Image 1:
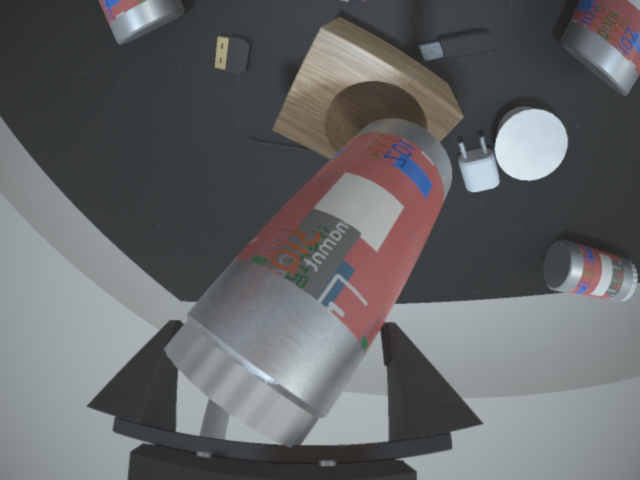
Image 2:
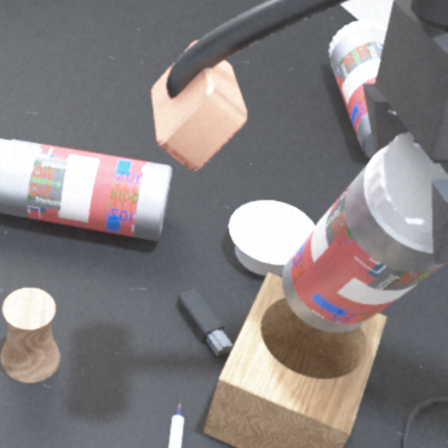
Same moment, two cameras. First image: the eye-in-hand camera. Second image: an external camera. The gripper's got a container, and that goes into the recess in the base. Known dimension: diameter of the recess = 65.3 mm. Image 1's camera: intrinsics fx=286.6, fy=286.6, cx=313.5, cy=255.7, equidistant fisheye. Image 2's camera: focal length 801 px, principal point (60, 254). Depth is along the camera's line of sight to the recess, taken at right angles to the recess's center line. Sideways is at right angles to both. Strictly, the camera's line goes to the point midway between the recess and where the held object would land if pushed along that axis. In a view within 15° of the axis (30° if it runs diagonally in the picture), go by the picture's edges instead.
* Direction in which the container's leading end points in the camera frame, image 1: [0.55, -0.70, 0.45]
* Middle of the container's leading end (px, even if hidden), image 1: (401, 165)
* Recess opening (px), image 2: (312, 335)
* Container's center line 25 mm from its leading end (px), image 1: (384, 189)
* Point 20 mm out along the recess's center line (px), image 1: (373, 145)
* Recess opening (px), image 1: (375, 129)

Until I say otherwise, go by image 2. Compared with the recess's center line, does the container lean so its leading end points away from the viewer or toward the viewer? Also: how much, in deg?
16.7° away
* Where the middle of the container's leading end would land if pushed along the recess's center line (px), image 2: (317, 313)
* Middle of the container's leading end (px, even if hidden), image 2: (328, 287)
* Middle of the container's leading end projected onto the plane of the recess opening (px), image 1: (402, 142)
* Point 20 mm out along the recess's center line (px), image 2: (321, 315)
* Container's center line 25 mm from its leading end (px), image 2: (343, 272)

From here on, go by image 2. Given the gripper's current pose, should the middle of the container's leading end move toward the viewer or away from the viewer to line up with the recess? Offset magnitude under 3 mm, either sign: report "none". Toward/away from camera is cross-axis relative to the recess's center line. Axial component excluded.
Toward

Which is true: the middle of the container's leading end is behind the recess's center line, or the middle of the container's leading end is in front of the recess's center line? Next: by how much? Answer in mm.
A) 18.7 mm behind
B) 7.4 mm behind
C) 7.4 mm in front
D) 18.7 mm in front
A

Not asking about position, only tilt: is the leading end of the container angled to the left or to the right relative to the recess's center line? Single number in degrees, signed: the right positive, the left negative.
-11.2
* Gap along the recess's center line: 26.2 mm
